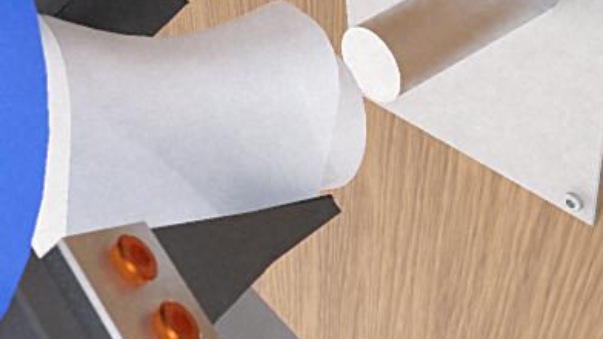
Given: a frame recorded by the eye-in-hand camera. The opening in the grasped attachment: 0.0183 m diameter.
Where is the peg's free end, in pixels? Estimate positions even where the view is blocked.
(370, 65)

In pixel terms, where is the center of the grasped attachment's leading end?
(326, 119)

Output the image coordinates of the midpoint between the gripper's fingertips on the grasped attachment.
(225, 120)

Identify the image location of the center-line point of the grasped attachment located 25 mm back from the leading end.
(216, 130)

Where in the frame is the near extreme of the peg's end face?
(390, 52)

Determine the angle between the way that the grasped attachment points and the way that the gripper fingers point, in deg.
39.9

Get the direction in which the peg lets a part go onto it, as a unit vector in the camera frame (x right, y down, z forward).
[0.85, -0.44, 0.27]

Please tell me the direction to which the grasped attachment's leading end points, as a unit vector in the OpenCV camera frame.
[0.95, -0.09, 0.30]

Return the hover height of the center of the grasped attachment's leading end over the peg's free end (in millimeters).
17.0

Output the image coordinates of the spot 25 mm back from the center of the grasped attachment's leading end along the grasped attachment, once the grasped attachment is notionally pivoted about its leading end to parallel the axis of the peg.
(228, 174)

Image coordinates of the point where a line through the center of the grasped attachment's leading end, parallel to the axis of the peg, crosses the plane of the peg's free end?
(388, 84)

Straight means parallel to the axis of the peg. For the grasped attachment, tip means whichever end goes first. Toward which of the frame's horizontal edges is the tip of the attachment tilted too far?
Toward the bottom edge

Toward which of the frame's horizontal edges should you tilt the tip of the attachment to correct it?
Toward the top edge

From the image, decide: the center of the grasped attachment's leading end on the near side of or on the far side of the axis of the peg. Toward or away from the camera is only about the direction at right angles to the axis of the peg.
Near side

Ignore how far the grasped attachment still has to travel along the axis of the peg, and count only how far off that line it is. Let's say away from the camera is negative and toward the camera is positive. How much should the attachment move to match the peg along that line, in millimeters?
-2.4 mm
